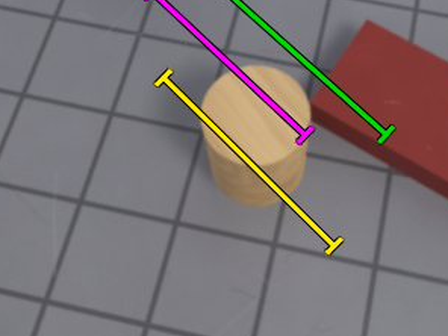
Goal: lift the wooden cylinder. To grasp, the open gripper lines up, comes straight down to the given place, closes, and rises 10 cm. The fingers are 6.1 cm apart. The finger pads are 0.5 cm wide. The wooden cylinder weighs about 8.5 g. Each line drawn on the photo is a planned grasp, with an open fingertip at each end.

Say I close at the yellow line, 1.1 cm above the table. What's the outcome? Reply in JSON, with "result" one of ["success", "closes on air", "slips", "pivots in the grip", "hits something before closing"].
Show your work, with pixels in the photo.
Open fingertips: [163, 77] and [334, 246]
Way in: clear.
The fingers overlap it by 1.9 cm from their tips.
Width at the pads: 2.3 cm
Once gripped, the pads press on it head-on.
Weight: about 8.5 g
Center of mass: [256, 139], 0.5 cm horizontally from the middle of where it's gripped
The pads can hold that.
Answer: {"result": "success"}
